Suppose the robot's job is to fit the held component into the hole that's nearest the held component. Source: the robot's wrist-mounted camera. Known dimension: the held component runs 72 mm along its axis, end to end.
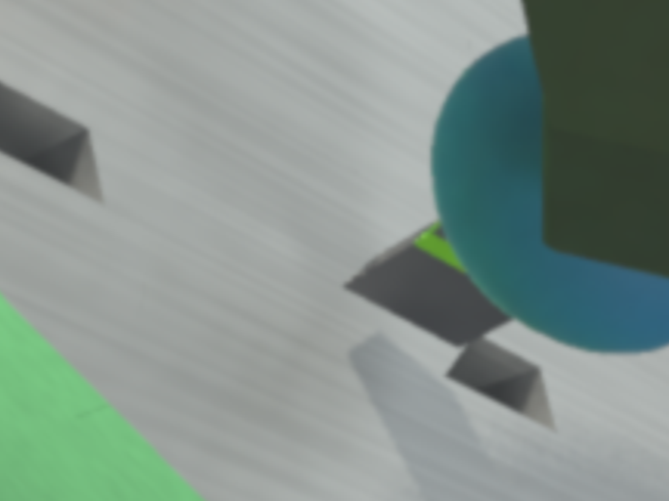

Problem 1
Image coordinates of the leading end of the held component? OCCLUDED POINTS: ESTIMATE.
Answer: [404, 298]
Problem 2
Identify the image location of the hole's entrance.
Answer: [505, 377]
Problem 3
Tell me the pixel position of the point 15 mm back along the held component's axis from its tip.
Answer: [532, 226]
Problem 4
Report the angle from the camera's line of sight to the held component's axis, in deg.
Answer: 40 deg
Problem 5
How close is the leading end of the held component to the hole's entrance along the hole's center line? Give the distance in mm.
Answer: 3.7 mm
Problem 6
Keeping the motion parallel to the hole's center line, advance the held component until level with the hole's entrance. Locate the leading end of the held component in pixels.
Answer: [369, 312]
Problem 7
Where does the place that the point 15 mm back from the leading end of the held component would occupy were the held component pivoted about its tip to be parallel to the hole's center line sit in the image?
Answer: [558, 239]
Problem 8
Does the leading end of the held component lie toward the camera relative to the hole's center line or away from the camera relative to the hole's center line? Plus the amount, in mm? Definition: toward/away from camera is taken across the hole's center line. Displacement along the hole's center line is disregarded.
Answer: toward, 11.7 mm
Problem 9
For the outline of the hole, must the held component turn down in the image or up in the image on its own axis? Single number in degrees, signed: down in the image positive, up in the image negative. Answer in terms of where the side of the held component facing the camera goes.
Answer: 7
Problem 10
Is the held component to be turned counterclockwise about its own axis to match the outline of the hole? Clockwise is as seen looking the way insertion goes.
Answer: yes
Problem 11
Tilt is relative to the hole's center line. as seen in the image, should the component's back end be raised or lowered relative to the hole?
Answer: it should be lowered.
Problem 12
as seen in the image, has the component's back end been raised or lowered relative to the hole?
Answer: it's been raised.
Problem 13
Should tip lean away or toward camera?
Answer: toward
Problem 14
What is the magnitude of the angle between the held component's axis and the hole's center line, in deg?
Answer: 9 deg
